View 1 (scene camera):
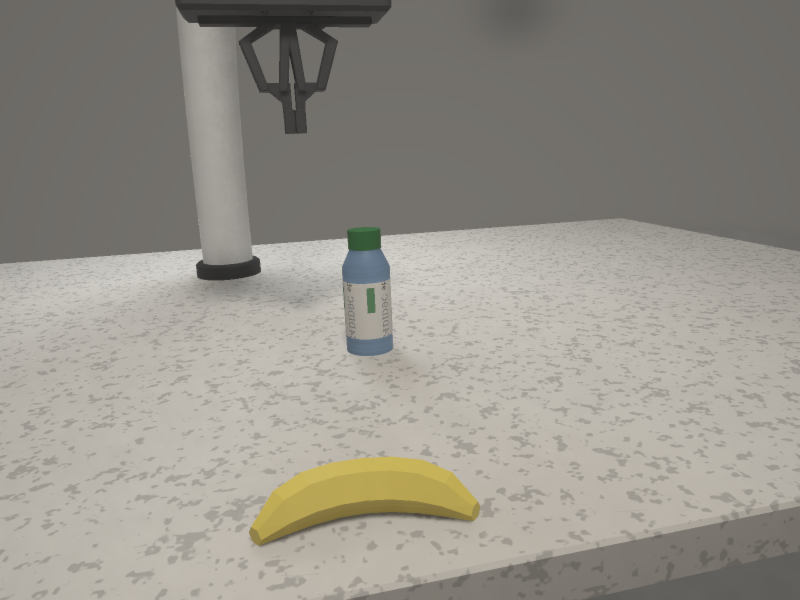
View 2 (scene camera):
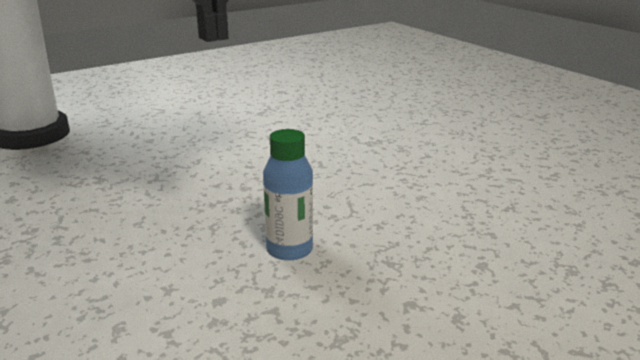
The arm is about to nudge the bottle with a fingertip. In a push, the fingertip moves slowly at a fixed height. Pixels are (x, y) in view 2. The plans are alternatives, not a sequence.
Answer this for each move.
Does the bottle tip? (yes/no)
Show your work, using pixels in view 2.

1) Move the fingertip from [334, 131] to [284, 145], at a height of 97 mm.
Center of mass: [288, 200]
The push is 97 mm up, and the edge of the base is 20 mm past the center of mass.
Tipping takes table friction over about 0.2, and most tables have more.
Answer: yes

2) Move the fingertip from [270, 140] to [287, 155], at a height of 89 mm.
Center of mass: [288, 200]
The push is 89 mm up, and the edge of the base is 20 mm past the center of mass.
Tipping takes table friction over about 0.2, and most tables have more.
Answer: yes
